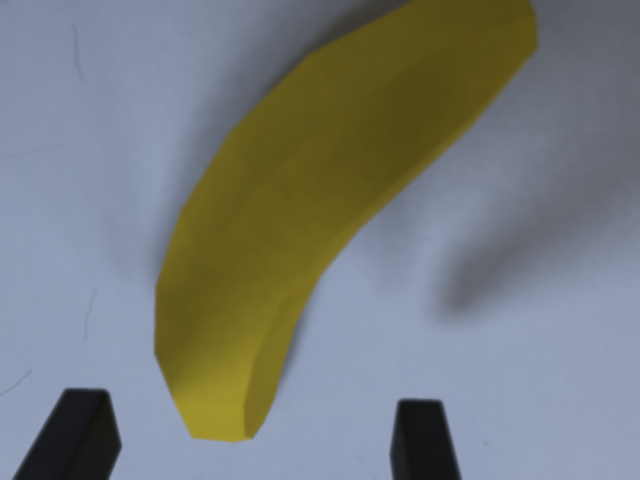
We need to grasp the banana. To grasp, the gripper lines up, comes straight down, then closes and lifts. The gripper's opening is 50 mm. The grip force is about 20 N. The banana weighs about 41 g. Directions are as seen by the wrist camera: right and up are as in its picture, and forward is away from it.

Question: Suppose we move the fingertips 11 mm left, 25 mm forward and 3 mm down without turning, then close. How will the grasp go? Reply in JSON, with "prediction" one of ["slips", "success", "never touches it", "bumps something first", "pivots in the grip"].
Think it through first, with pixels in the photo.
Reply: Open fingertips: (111, 395) and (330, 401)
Their height above the table: 8 mm
Way in: clear.
The fingers overlap it by 13 mm from their tips.
Width at the pads: 23 mm
Once gripped, the pads press on it about 10° from head-on.
Weight: about 41 g
Center of mass: (278, 253), 43 mm horizontally from the middle of where it's gripped
The pads can hold that.
Answer: {"prediction": "success"}

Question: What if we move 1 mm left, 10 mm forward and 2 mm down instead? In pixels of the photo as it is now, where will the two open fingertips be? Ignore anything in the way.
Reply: (133, 411) and (382, 418)
